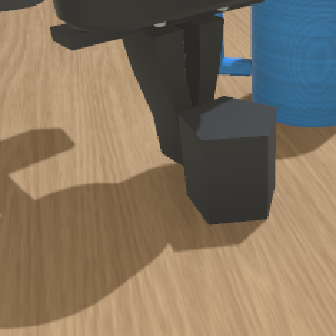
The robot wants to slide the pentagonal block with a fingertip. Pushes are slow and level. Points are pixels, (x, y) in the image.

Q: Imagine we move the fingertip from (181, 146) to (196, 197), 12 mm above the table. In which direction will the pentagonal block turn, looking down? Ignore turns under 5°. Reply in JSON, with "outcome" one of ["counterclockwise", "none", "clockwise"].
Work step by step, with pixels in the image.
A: In the image, it goes mostly down.
The center of mass is at (231, 160). Projected to the push's height, it's at (232, 179).
The push's line passes left of the center of mass.
Pushing down, left of the center of mass, turns it counterclockwise.
Answer: {"outcome": "counterclockwise"}
